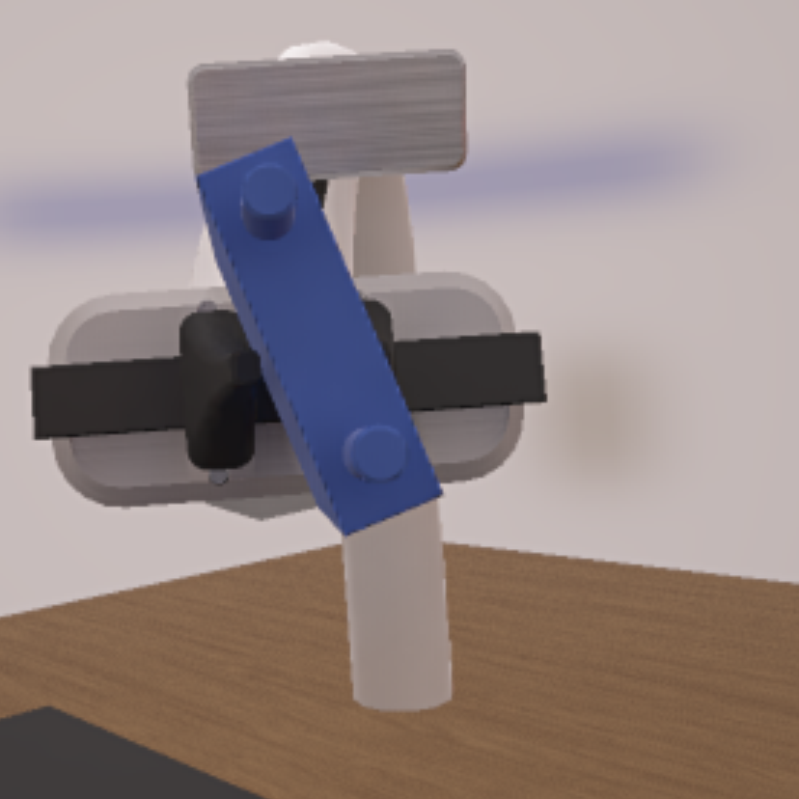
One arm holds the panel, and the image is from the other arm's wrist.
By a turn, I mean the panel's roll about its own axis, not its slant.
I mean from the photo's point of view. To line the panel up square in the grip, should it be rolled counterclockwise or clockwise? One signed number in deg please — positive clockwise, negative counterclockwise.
18

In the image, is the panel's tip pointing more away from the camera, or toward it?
toward

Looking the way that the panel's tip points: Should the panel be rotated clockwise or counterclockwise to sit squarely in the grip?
counterclockwise

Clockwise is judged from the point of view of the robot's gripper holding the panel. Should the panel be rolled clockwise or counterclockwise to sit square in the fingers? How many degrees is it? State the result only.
18° counterclockwise
